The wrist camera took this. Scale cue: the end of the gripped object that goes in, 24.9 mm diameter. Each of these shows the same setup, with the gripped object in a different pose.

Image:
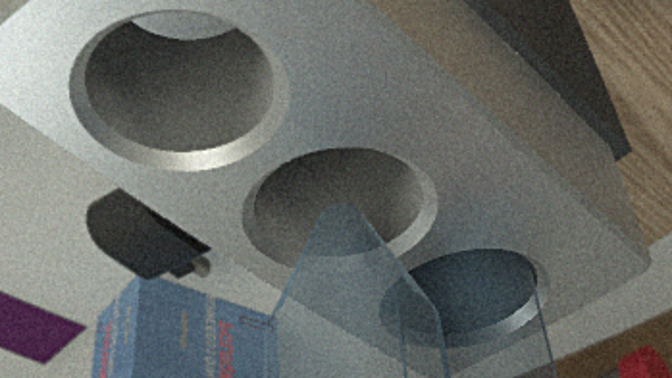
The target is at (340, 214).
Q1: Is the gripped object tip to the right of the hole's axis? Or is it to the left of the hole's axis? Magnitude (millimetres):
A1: 0 mm

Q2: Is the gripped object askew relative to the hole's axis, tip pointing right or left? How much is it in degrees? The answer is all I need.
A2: 0 degrees

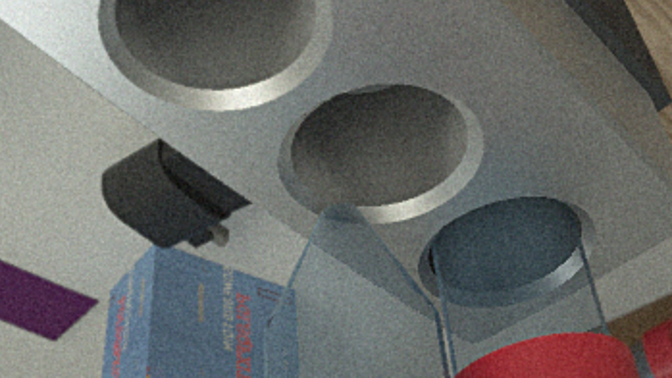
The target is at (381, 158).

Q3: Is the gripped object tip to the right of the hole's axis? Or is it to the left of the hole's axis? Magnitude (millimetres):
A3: 7 mm left

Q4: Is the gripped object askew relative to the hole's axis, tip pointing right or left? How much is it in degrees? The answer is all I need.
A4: 0 degrees

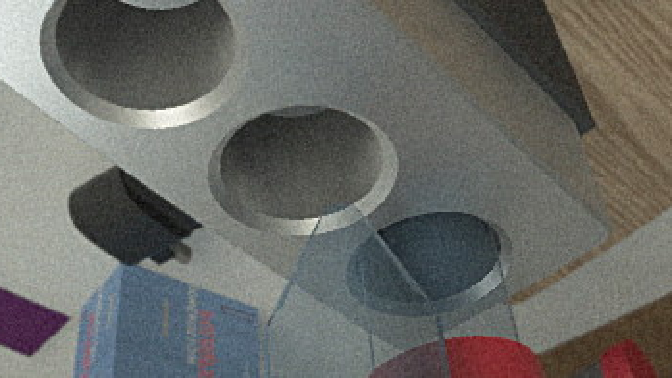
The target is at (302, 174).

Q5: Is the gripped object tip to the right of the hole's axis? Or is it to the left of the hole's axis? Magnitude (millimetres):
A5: 5 mm right

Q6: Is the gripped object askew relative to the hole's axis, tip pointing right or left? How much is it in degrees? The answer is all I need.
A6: 0 degrees

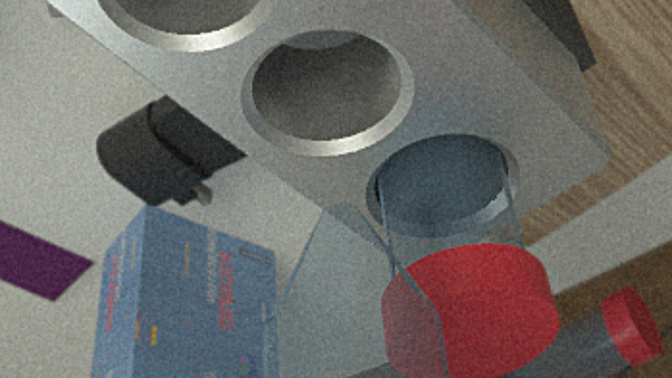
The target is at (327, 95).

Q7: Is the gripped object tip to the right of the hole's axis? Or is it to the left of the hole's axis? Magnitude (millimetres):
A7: 0 mm

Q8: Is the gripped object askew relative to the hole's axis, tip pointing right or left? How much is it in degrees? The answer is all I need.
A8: 0 degrees

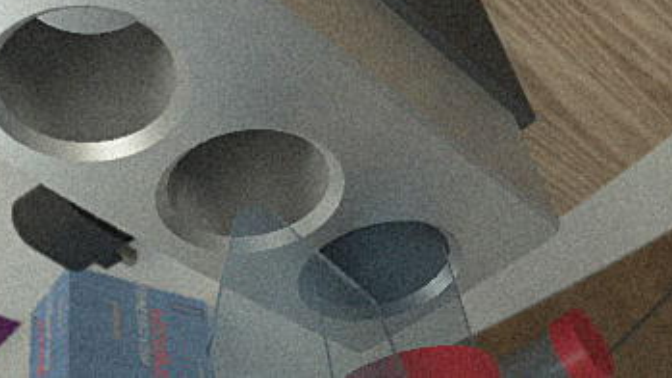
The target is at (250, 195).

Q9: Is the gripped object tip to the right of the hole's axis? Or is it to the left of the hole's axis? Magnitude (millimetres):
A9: 0 mm

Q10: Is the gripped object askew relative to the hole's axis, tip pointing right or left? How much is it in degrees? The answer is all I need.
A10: 8 degrees left

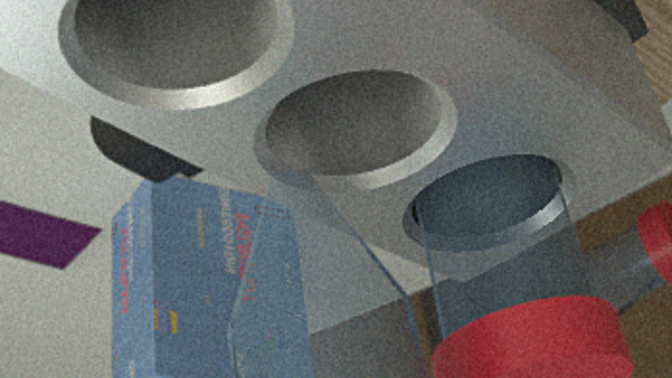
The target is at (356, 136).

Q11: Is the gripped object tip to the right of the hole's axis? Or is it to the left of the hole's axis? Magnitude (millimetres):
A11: 10 mm left

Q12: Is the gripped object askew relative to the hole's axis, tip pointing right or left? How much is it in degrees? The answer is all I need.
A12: 3 degrees left

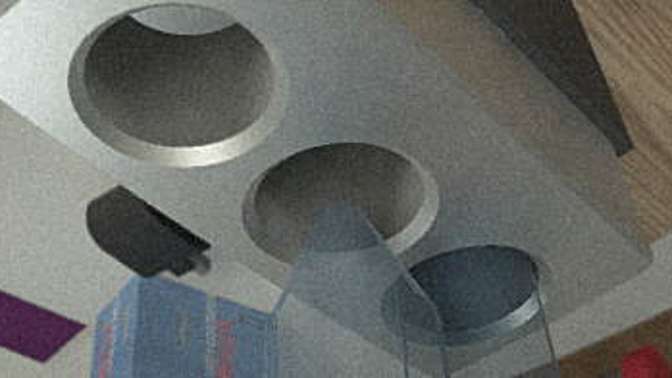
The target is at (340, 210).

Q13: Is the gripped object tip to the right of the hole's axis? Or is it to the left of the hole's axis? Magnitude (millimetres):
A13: 0 mm

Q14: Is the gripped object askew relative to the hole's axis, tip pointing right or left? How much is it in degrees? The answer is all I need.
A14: 0 degrees

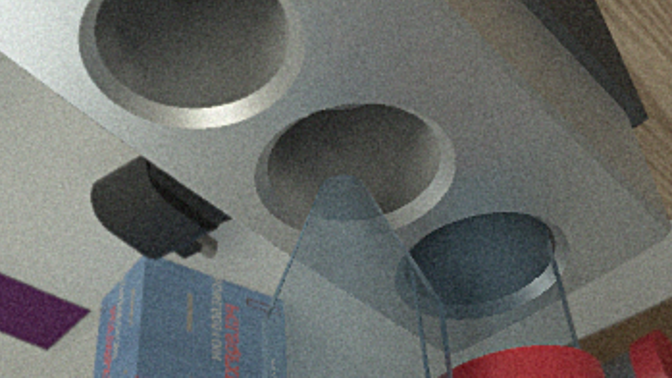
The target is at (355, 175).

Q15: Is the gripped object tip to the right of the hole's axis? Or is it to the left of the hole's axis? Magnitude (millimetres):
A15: 2 mm left

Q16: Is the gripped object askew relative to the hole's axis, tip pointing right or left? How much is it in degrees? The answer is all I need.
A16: 1 degree right
